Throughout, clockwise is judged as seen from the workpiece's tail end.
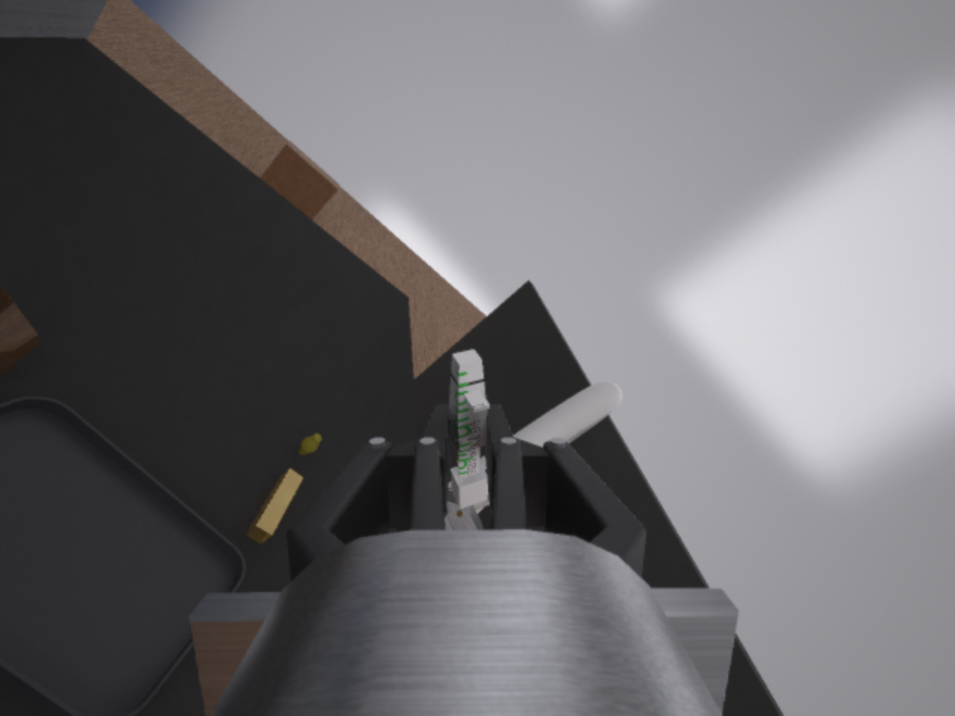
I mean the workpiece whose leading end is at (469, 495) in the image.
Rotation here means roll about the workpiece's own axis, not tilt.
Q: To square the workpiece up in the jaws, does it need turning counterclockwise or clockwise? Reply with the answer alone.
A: clockwise
